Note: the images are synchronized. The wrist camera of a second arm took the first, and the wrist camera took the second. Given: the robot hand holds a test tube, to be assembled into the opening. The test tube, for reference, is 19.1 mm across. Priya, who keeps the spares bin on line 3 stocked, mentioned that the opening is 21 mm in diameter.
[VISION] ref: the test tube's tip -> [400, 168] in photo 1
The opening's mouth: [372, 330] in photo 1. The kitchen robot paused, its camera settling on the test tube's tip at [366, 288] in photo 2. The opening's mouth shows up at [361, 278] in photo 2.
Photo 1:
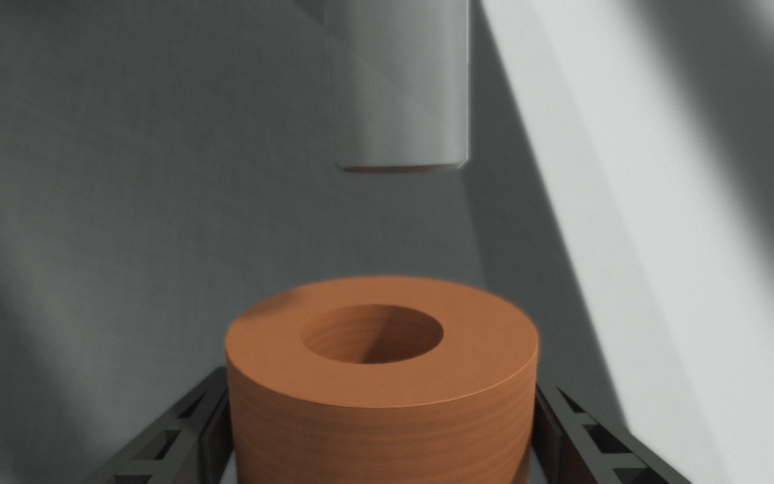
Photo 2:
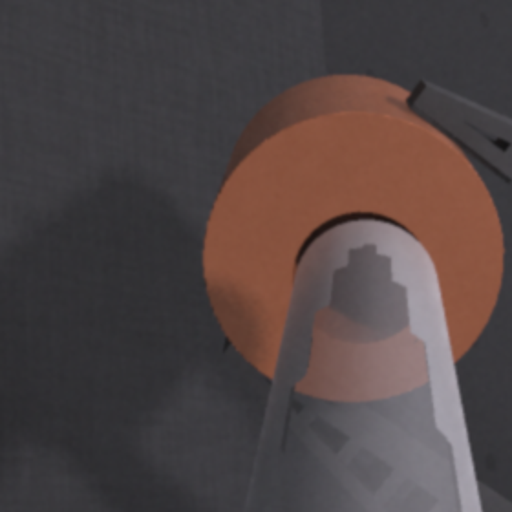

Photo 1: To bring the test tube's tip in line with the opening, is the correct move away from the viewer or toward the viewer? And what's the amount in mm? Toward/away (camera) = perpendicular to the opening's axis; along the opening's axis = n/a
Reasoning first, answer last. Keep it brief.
Photo 1: tip at [400, 168], opening at [372, 330]
Photo 2: tip at [366, 288], opening at [361, 278]
Let g be the gap along the axis, d the offset away from photo 1's camera, and s the offset to the right in photo 1
s ≈ 4.2 mm
In photo 1 it looks 22.7 mm out along the axis: 0.91 g + 0.41 d - 0.01 s = 22.7
In photo 2 it looks 1.3 mm out along the axis: 0.28 g - 0.68 d - 0.68 s = 1.3
Solving: g = 23.4 mm, d = 3.5 mm
=> Toward, 3.5 mm

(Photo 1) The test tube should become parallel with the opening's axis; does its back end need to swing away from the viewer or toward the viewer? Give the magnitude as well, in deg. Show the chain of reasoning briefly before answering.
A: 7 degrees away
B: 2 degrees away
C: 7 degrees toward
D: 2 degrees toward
If it were straight, the test tube would be seen about 83° from end-on
It's seen about 85° from end-on
Its back end leans 85 - 83 = 2° away from the viewer, so its tip points toward the viewer
=> D

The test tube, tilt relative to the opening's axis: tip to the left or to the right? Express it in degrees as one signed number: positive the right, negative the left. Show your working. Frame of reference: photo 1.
Tip at [400, 168]
10 mm back along its center line: [398, 95]
If it were straight, that would be at [400, 94]
The difference has a component of 1.9 px to the left
At about 7.26 px/mm, that's 1.9 / 7.26 = 0.3 mm
Its back end leans asin(0.3 / 10) = 2° that way, so its tip points to the right
=> 2

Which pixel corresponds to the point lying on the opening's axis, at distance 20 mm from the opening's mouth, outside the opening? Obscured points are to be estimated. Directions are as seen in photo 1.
[370, 195]

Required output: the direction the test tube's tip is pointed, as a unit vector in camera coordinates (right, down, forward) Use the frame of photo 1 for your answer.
[0.03, 0.98, 0.22]

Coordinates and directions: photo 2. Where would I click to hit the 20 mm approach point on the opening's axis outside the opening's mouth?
[366, 319]

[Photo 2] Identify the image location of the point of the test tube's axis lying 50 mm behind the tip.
[363, 442]

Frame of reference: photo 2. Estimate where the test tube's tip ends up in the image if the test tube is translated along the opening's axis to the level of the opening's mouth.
[359, 244]

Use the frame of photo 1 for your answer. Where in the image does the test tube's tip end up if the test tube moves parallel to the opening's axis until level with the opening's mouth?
[400, 320]

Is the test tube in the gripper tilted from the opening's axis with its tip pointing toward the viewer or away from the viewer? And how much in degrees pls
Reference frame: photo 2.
Away, 1 degree

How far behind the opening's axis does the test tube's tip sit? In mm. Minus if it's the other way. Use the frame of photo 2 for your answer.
-5.5

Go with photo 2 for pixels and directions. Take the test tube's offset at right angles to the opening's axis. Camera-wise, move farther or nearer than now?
Farther
